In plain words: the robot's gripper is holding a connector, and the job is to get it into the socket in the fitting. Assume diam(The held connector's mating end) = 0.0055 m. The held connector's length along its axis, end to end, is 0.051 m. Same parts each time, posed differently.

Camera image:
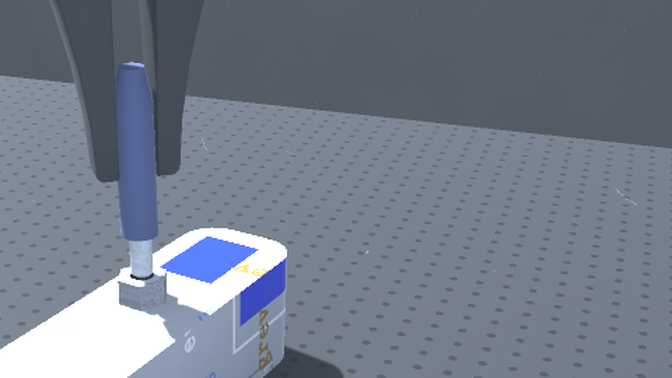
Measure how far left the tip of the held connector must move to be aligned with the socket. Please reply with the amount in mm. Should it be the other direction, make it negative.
0.0
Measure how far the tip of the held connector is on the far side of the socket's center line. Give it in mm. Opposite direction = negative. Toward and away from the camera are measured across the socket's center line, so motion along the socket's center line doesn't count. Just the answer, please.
0.0
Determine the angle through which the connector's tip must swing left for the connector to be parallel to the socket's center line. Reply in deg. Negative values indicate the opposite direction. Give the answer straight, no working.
0
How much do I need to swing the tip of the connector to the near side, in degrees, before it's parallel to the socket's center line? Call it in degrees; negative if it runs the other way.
0
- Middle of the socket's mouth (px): [142, 275]

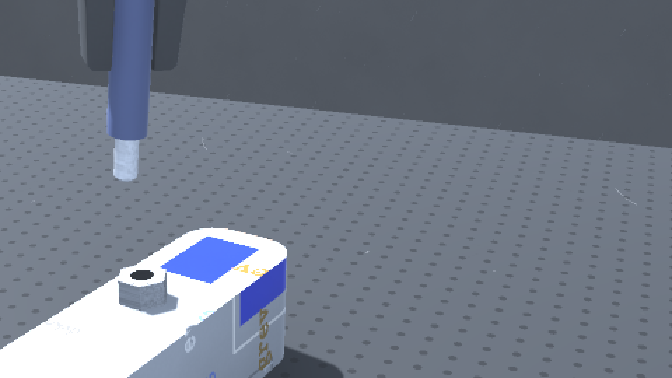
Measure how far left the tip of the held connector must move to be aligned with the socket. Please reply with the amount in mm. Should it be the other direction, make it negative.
-2.7
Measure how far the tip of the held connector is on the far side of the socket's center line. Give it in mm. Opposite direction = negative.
-1.6
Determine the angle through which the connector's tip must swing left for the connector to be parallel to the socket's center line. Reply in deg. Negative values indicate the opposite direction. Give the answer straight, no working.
-6
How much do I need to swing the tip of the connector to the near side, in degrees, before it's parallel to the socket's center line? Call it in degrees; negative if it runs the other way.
3
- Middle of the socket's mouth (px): [142, 275]

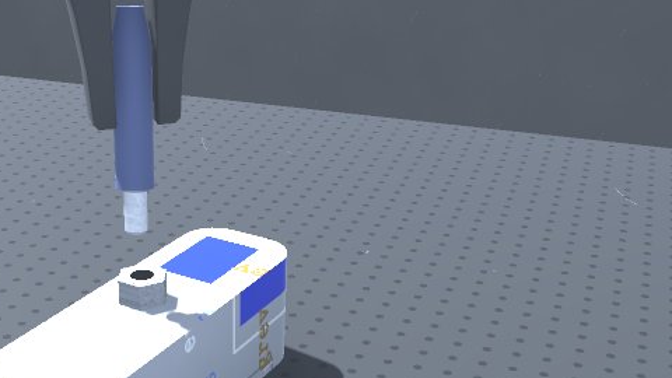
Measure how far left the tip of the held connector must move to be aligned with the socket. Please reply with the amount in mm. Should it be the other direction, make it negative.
-0.8
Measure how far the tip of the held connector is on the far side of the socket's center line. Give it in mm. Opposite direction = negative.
-1.6
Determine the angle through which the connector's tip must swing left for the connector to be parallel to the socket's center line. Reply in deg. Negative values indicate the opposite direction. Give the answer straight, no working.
-2
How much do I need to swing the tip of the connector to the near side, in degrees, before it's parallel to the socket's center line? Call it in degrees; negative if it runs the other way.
-9
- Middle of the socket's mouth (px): [142, 275]

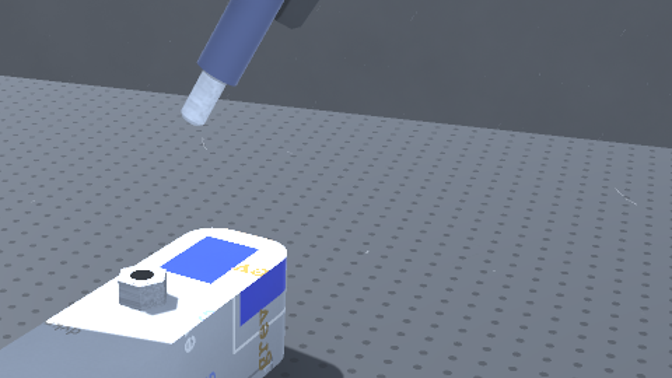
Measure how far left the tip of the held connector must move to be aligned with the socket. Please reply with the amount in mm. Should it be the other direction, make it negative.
12.3
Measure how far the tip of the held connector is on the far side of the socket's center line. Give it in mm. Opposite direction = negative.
-19.7
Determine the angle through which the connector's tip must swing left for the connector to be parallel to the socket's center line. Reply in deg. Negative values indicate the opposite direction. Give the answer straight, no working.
-30
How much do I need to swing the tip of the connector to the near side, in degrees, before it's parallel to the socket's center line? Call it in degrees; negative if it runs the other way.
0
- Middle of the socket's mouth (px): [142, 275]

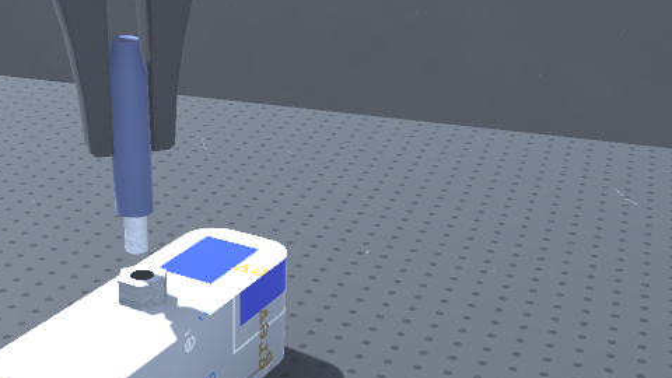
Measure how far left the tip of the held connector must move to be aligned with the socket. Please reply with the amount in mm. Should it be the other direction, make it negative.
-0.9
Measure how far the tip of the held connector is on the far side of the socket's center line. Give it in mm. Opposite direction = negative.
1.1
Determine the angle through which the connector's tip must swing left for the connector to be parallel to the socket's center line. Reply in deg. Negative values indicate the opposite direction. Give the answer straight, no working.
0
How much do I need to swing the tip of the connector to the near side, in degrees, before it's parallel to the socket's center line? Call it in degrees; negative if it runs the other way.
0
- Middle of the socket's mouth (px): [142, 275]

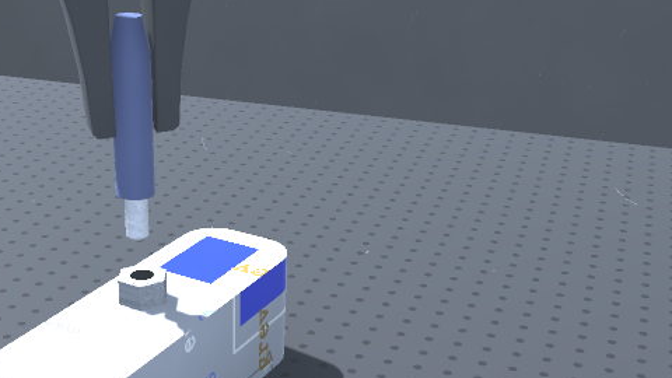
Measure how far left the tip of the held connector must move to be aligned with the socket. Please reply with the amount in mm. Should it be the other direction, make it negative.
-0.6
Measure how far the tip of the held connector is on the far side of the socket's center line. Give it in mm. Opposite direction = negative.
-1.5
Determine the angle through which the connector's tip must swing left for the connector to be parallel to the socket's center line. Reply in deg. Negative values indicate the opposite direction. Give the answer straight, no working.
-1
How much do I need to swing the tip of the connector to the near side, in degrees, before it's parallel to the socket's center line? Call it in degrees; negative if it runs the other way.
-2
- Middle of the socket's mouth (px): [142, 275]

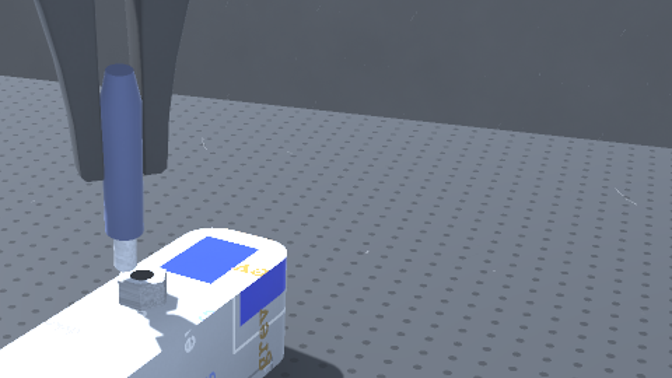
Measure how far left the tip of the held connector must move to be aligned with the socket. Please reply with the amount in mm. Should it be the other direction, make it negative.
-3.9
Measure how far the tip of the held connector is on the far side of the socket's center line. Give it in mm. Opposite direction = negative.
-1.5
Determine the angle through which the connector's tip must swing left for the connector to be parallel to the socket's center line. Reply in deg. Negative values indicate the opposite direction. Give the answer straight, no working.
-2
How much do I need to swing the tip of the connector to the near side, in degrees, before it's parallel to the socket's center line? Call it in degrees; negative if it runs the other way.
10
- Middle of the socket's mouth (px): [142, 275]
